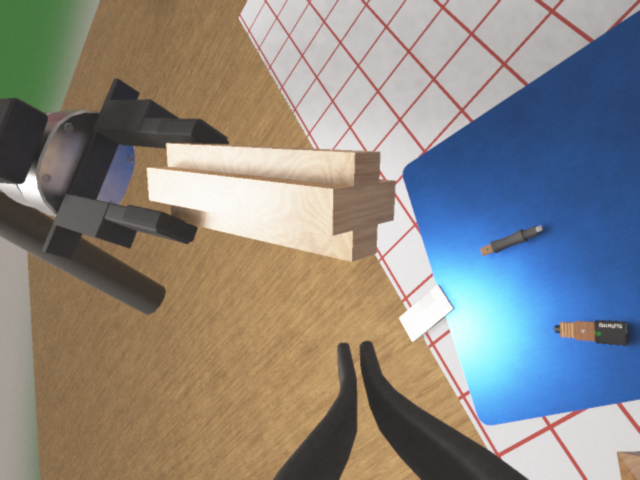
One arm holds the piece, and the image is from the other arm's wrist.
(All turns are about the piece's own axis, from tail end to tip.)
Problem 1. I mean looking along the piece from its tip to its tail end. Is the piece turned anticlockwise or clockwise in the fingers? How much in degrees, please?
Anticlockwise, 28.0°
